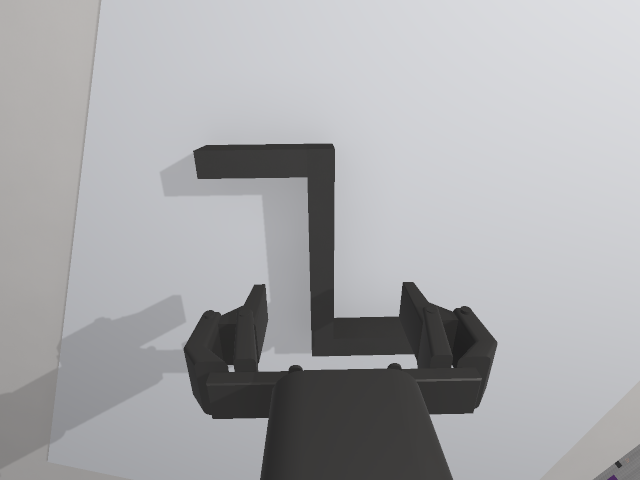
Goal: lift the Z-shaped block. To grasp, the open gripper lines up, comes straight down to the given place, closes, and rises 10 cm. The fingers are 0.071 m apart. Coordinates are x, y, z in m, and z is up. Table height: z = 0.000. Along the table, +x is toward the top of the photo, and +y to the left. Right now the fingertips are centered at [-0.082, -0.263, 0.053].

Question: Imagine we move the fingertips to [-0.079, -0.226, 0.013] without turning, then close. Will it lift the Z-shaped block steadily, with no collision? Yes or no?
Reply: No

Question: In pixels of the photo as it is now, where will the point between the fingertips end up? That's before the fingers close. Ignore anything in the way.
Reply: [271, 263]

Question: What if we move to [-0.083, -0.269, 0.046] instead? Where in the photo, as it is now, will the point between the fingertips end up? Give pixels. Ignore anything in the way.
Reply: [343, 296]

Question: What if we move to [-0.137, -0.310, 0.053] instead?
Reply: [410, 378]
